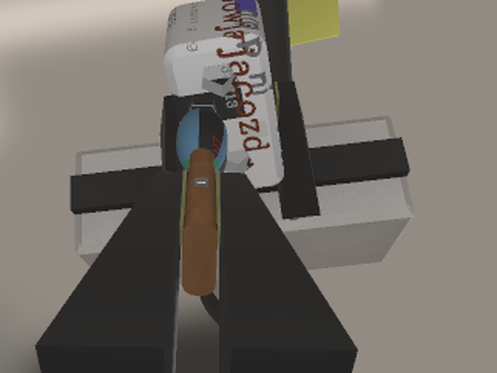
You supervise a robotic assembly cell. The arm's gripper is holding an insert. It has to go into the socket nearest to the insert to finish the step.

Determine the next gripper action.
Swing the insert's tail end 2° further from the camera, pivoting on its tip. Twist it 12° anticlockwise, as seen from its tail end. Shift the insert 4 mm to the right and 6 mm nearer to the camera. Then guide it straight in.
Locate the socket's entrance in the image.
[219, 80]
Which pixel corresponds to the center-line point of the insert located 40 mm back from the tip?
[200, 230]
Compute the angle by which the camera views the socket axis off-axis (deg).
30°
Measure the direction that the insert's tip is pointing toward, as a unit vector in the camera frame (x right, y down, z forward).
[-0.01, -0.58, 0.81]
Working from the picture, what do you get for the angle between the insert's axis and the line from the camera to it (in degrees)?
31°
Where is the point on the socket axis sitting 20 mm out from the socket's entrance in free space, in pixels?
[221, 132]
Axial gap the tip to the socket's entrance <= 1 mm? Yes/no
no
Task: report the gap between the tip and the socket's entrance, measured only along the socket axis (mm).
3 mm
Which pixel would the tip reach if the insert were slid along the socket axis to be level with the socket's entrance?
[202, 102]
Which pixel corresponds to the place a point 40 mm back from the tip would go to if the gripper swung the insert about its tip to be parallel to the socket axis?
[202, 237]
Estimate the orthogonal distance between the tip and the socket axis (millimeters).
7 mm
